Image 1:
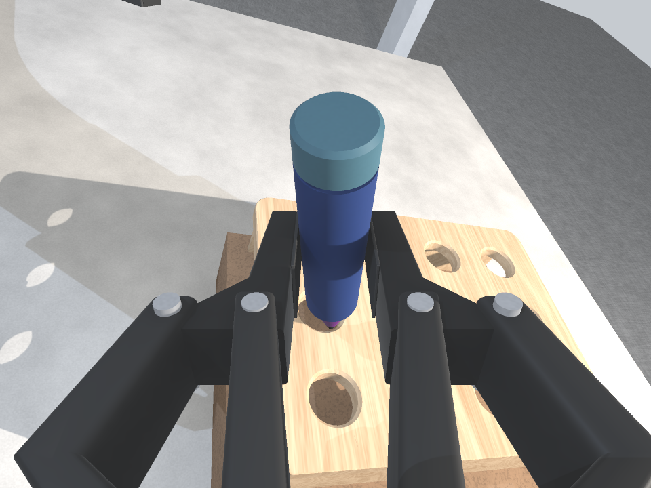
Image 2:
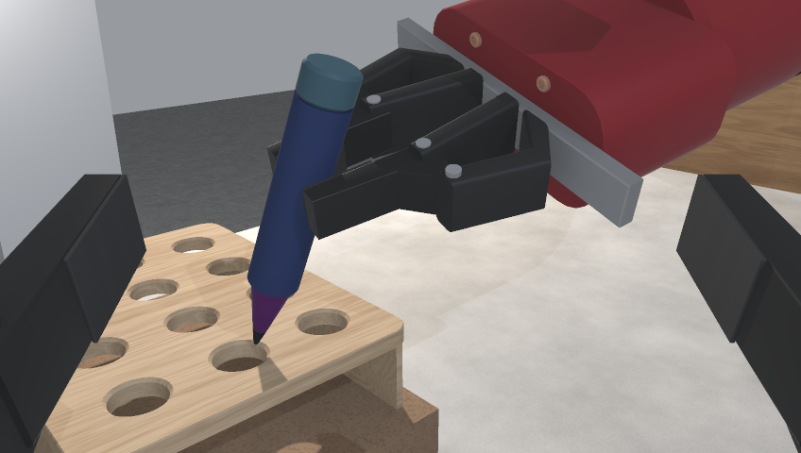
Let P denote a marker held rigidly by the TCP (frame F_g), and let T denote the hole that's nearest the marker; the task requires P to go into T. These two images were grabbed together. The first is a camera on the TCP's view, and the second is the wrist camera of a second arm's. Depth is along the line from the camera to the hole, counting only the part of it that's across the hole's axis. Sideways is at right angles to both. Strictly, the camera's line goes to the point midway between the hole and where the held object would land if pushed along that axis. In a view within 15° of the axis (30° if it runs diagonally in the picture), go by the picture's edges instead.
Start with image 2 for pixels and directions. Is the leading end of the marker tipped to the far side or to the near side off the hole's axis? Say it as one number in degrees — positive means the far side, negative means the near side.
14
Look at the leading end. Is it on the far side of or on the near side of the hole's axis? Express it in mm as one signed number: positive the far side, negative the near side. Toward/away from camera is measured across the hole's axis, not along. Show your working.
Image 2: leading end at [255, 342], hole at [239, 354]
Image 1: leading end at [330, 327], hole at [321, 309]
Let g be the gap along the axis, d the offset away from image 2's camera, and s the offset to the right in image 2
s ≈ 5.8 mm
In image 2 it looks 3.3 mm out along the axis: 0.86 g + 0.5 d - 0.01 s = 3.3
In image 1 it looks 6.5 mm across the axis (right is positive): 0.99 d + 0.11 s = 6.5
Solving: g = 0.5 mm, d = 5.9 mm
Answer: 5.9
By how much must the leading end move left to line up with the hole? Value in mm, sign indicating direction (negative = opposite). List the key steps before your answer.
Leading end at [255, 342], hole at [239, 354]
Gap along the axis ≈ 0.4 mm
Pushed straight in, it lands at [256, 343]
Its miss has a component of 17.7 px right
Scale that way ≈ 3.08 px/mm
Offset = 17.7 / 3.08 = 5.7 mm
Answer: 5.7
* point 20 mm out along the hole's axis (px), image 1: [339, 280]
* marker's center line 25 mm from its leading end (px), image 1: [331, 300]
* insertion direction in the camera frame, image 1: [-0.32, 0.63, 0.71]
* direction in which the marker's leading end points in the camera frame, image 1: [0.00, 0.53, 0.85]
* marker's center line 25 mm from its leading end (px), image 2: [272, 285]
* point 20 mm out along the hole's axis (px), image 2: [233, 300]
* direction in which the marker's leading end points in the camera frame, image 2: [-0.31, 0.82, 0.48]
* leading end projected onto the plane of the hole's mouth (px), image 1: [330, 327]
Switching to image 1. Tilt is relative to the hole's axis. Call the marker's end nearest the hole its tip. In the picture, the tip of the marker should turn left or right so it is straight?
left
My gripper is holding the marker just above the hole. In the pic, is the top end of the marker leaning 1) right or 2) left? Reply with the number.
2
